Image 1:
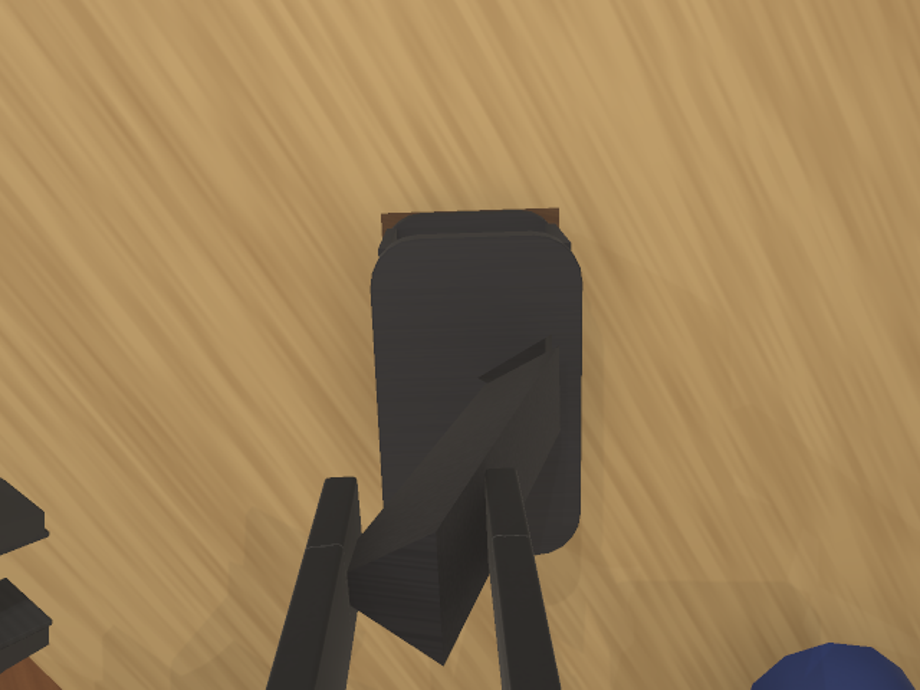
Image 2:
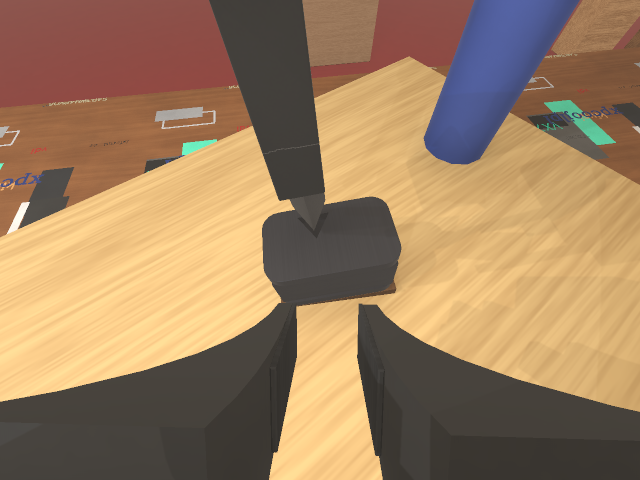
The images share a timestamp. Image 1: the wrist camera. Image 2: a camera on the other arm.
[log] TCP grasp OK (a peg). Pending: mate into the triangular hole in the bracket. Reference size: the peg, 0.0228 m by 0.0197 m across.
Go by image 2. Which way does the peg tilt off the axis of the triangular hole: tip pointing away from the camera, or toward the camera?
away
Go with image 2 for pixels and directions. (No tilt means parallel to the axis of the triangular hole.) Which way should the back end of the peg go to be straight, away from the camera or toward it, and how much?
Away from the camera, 17.6 degrees.
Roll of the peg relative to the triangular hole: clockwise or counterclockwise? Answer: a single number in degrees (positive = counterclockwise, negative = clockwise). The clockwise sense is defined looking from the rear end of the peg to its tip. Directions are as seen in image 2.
1.0
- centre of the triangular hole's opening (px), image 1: (527, 376)
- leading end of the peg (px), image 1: (534, 387)
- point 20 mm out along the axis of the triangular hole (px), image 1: (534, 401)
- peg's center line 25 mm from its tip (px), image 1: (511, 422)
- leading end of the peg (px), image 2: (310, 212)
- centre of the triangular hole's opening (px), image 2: (314, 222)
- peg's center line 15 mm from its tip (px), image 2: (308, 204)
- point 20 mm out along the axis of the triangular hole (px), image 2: (310, 205)
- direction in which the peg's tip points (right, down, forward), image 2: [0.06, 0.22, 0.97]
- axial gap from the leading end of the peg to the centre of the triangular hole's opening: 12 mm
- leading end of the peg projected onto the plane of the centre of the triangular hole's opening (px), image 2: (312, 222)
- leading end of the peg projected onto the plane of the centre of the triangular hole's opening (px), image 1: (530, 373)
